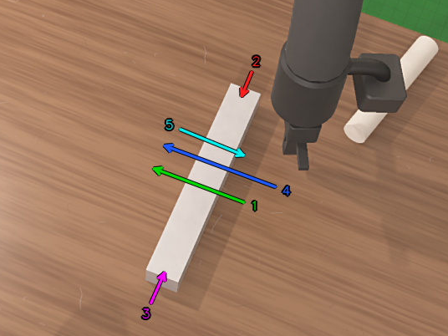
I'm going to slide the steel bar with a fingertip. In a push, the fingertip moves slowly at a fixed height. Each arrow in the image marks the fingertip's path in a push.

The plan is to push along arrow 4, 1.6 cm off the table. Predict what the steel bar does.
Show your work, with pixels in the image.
The push goes from [275, 186] to [164, 145].
In the image, it goes mostly left.
The center of mass is at [205, 183].
The push's line passes above the center of mass.
Pushing left, above the center of mass, turns it counterclockwise.
Answer: It slides, and turns counterclockwise by about 35° (seen from above).
